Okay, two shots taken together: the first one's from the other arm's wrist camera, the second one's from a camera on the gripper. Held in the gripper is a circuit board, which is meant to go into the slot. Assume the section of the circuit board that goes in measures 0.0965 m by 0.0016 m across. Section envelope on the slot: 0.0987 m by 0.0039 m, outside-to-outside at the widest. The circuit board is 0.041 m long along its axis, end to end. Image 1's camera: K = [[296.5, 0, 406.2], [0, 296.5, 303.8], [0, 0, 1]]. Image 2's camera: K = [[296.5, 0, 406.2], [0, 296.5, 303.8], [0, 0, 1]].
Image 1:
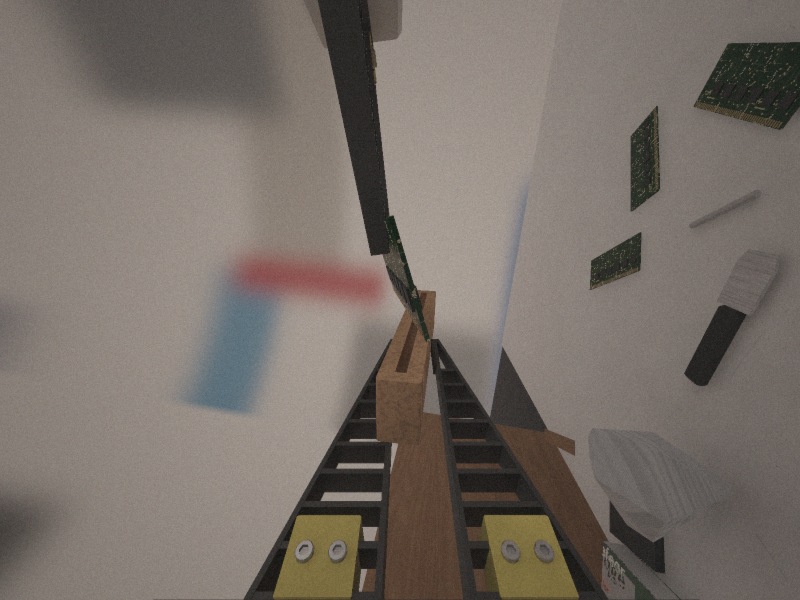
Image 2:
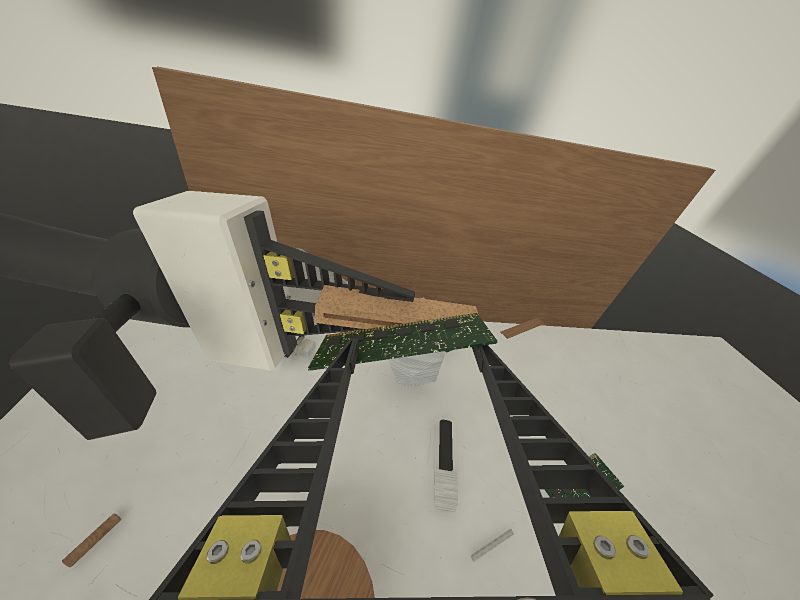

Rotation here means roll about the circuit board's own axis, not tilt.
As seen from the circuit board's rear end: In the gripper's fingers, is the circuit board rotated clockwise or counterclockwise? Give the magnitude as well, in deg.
Counterclockwise, 8°
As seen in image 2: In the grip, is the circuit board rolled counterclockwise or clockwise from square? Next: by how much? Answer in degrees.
Counterclockwise, 8°
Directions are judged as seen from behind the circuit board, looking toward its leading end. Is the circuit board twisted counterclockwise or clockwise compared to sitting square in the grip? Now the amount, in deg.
Counterclockwise, 8°
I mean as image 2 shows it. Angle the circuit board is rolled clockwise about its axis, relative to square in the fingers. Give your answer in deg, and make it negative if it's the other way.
-8
